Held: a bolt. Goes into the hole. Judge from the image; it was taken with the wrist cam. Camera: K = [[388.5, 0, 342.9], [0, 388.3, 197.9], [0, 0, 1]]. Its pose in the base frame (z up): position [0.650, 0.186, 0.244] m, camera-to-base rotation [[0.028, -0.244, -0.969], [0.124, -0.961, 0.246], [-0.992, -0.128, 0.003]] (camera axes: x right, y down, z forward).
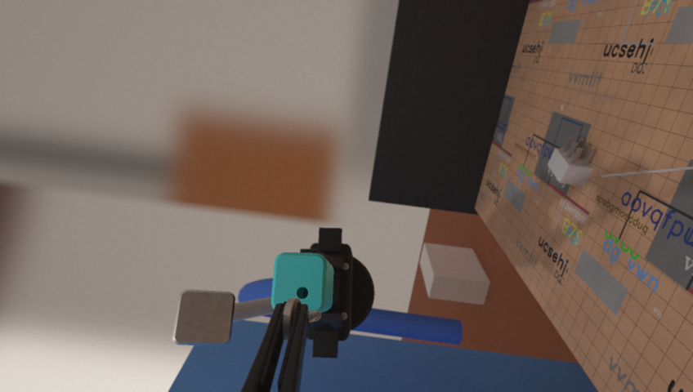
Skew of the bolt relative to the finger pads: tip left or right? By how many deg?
8° right
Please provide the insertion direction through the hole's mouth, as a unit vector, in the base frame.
[-1.00, 0.00, -0.08]
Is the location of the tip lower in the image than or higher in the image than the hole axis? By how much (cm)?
0.8 cm lower
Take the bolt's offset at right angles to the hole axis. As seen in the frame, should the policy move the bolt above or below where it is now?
Above
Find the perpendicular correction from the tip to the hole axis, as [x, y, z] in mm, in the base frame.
[-0.6, 7.5, 7.3]
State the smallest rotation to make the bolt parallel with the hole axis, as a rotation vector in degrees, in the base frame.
[0, 8, 2]
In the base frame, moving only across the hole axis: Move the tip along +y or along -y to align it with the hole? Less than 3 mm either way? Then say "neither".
+y
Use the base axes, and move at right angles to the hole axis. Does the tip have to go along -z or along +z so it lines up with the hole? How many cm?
0.7 cm +z
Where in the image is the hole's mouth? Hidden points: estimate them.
(302, 292)
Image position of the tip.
(316, 315)
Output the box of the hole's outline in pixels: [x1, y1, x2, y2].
[296, 286, 308, 299]
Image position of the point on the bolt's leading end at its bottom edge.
(316, 320)
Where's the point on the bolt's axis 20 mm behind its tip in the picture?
(301, 317)
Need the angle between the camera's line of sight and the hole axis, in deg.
9
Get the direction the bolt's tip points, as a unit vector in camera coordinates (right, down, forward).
[0.19, 0.24, 0.95]
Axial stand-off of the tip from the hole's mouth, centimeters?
Unclear when looking along the axis: about 0 to 1.4 cm. A side view would settle it.
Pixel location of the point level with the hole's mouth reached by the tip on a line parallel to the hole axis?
(317, 314)
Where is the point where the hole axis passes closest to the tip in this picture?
(300, 292)
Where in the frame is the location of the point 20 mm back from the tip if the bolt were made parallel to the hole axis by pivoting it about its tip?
(309, 317)
